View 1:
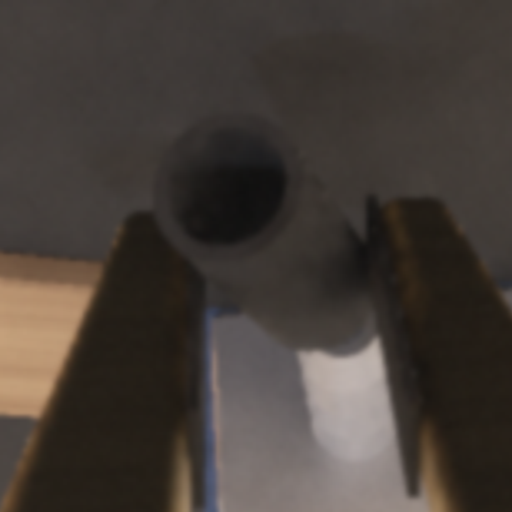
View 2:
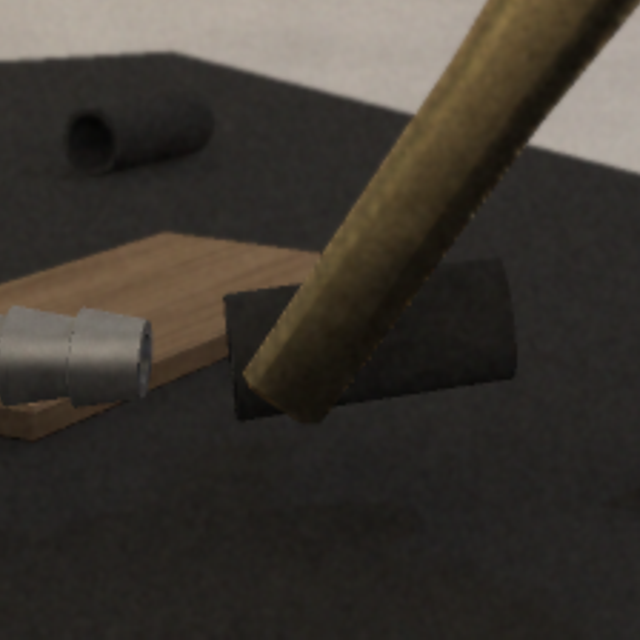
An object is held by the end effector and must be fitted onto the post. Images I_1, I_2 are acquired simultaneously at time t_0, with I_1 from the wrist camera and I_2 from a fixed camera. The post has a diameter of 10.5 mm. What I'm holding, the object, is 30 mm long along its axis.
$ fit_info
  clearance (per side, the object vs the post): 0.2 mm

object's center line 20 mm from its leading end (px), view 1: (259, 223)
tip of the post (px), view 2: (145, 358)

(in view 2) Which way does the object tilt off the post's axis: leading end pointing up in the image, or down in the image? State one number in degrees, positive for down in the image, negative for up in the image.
+9.7
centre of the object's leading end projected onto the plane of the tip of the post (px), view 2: (149, 356)

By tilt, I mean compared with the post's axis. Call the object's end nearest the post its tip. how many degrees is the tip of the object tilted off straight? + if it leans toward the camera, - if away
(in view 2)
+8.9°

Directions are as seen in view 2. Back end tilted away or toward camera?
away
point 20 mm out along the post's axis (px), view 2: (335, 362)
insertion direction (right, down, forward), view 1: [0.12, 0.59, 0.80]
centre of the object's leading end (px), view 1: (313, 286)
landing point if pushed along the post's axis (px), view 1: (319, 320)
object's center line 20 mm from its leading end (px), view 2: (414, 330)
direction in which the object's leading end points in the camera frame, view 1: [0.30, 0.46, 0.84]
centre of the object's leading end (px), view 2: (229, 357)

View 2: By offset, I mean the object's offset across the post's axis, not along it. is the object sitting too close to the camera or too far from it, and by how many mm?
too far from the camera, 2.3 mm
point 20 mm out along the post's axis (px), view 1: (329, 236)
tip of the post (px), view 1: (341, 321)
